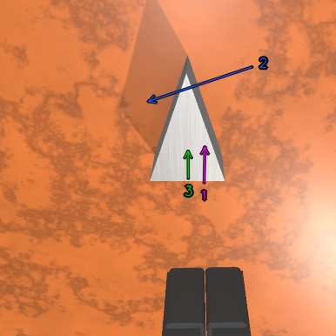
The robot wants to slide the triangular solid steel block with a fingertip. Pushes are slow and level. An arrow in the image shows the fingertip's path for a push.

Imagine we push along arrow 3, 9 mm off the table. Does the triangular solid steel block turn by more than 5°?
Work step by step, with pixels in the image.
The push goes from (188, 178) to (188, 151).
In the image, it goes mostly up.
The center of mass is at (187, 136). Projected to the push's height, it's at (187, 129).
The push's line passes through the center of mass.
Pushing up, through the center of mass, slides it with almost no turn.
Answer: No.
